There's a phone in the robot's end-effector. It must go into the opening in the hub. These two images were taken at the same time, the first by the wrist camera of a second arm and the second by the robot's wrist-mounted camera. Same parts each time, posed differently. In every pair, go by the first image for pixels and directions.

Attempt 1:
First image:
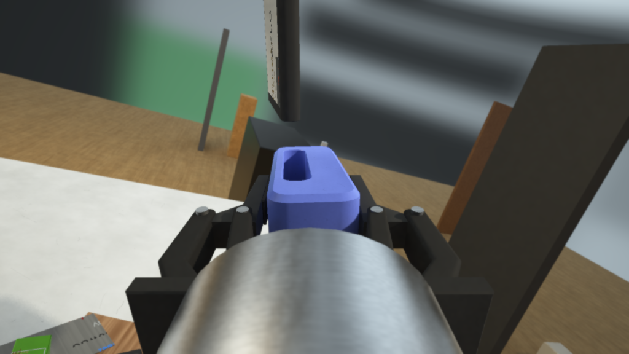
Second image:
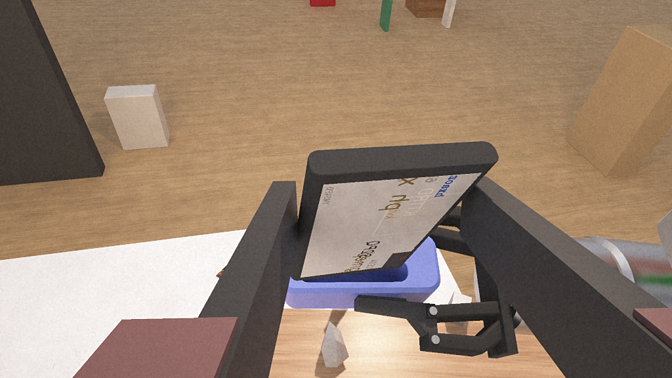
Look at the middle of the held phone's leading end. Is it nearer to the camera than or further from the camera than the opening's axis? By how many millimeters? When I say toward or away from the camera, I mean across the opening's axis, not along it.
5.5 mm further

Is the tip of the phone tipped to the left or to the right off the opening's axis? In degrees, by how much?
0°

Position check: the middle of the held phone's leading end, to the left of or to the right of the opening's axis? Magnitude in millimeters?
5.7 mm left

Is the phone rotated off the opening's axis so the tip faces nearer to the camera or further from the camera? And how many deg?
6° further

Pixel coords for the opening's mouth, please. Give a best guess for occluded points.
(295, 162)

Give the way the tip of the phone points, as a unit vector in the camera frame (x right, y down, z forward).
[0.00, 0.92, 0.39]

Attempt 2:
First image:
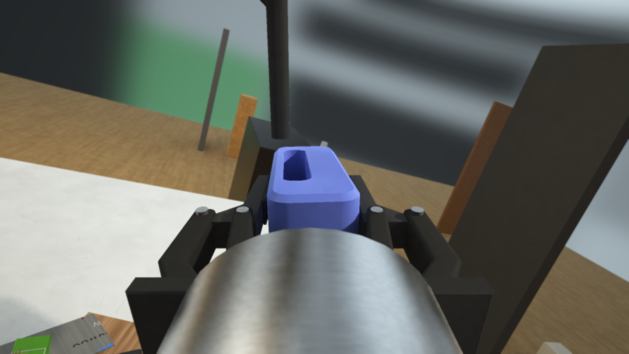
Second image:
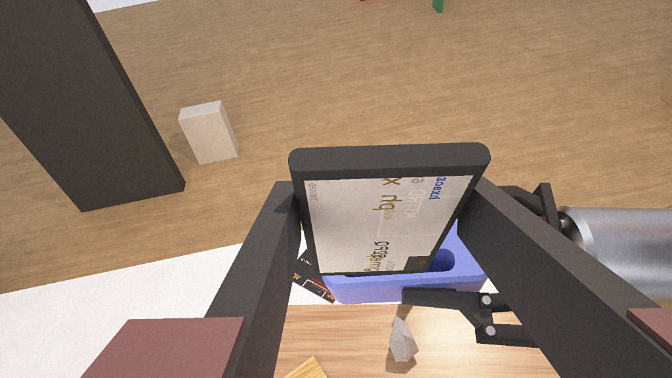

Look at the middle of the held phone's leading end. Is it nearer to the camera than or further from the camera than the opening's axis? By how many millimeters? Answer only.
13.4 mm further

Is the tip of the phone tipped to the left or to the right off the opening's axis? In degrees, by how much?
0°

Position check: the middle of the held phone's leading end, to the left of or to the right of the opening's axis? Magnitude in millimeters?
6.6 mm left

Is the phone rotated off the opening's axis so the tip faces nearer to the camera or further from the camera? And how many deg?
8° further

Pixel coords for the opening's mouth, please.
(295, 162)

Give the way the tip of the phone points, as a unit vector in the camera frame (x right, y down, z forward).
[-0.01, 0.91, 0.42]

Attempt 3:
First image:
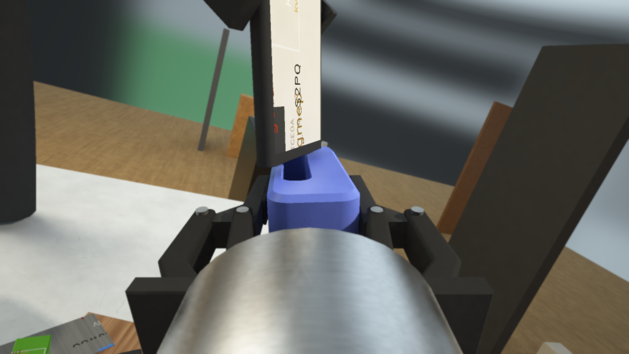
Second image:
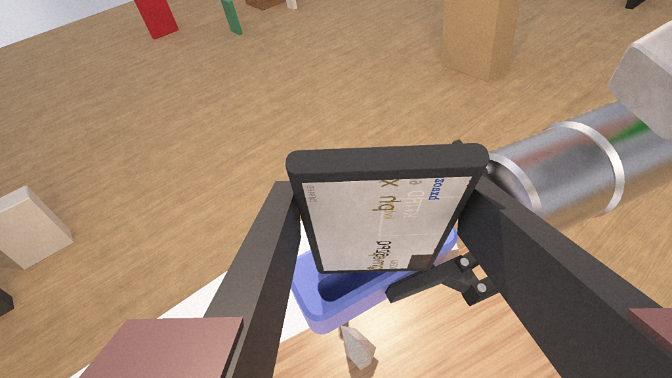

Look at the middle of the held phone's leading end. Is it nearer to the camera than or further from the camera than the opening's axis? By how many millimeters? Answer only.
0.4 mm further

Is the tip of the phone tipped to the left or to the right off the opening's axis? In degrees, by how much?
0°

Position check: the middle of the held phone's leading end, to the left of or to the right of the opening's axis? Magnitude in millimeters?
0.8 mm left

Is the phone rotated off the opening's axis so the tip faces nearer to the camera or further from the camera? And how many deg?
2° nearer

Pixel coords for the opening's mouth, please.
(295, 162)

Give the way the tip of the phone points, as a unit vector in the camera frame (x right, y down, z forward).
[0.01, 0.97, 0.25]

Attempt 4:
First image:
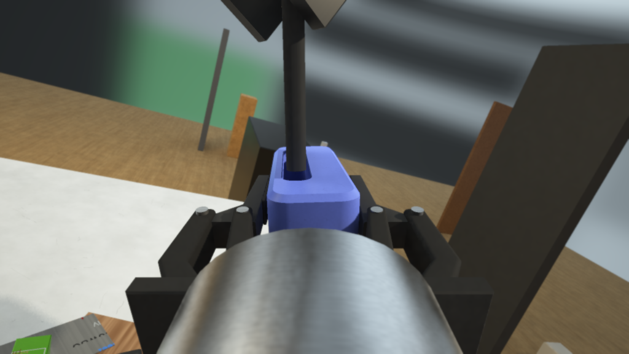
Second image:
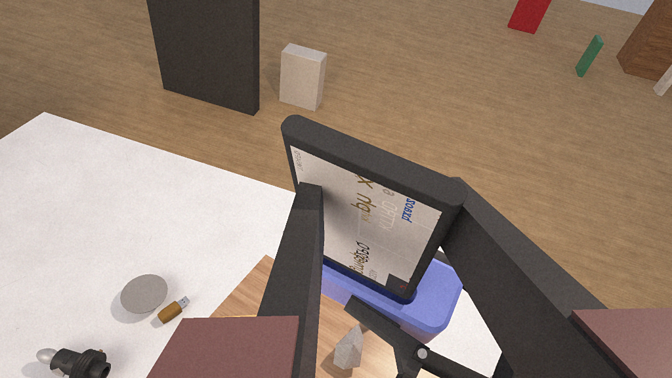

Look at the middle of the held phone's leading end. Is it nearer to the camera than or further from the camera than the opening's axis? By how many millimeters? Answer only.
0.4 mm nearer

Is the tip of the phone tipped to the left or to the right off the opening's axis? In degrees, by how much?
0°

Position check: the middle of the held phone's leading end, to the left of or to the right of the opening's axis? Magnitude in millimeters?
0.0 mm

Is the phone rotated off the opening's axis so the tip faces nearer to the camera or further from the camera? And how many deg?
0°

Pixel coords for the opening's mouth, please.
(295, 162)

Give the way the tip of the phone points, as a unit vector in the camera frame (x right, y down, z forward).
[0.01, 0.96, 0.29]

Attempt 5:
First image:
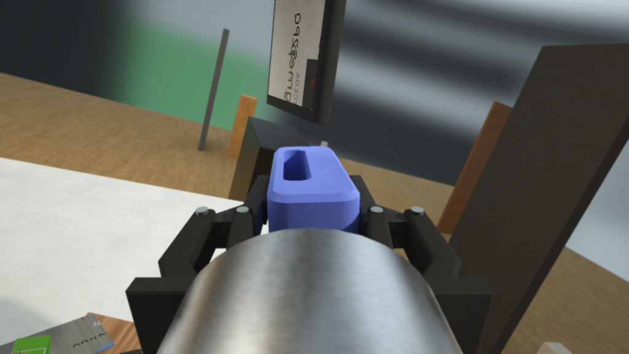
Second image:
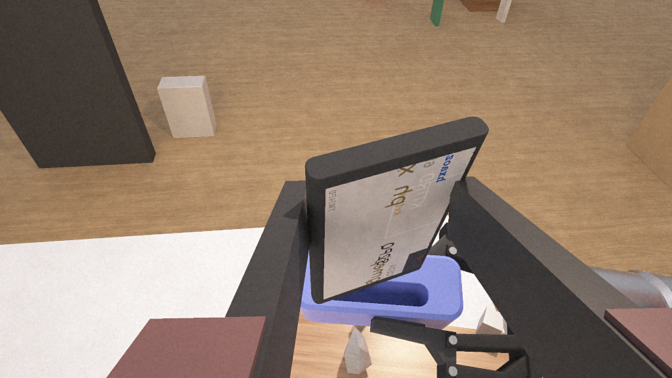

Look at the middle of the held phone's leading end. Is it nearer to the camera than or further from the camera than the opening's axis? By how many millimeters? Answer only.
3.1 mm further

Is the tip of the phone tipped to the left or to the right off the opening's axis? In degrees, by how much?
7° left

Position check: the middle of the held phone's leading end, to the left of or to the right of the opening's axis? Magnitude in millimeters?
0.2 mm left

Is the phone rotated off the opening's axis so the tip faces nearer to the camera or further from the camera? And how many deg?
2° further

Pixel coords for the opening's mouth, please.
(295, 162)

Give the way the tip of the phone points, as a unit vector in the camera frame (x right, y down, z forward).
[-0.12, 0.94, 0.32]

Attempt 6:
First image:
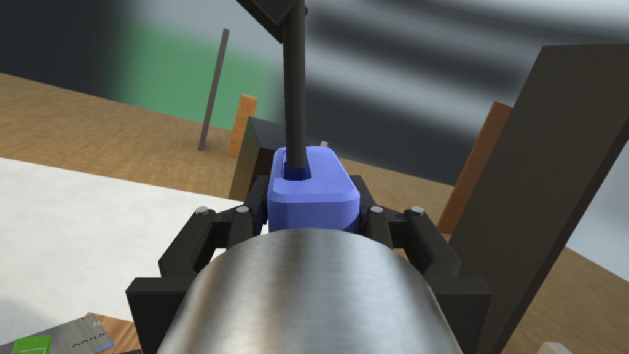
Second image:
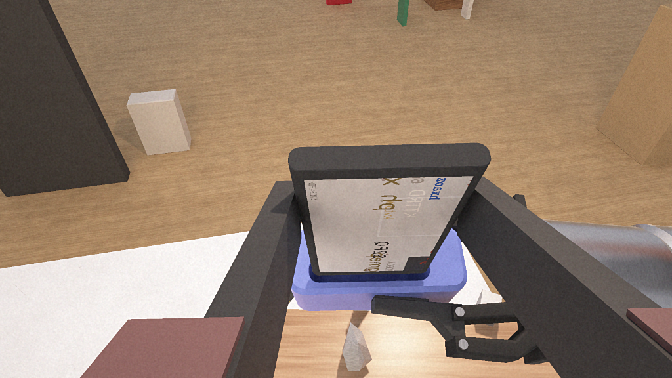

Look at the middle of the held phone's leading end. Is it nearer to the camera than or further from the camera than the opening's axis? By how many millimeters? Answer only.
0.0 mm

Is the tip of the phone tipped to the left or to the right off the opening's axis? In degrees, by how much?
0°

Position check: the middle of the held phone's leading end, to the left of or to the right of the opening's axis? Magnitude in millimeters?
0.0 mm

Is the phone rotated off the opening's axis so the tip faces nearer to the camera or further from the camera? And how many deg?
0°

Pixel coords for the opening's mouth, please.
(295, 162)

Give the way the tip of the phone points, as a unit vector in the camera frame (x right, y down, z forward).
[0.01, 0.96, 0.29]
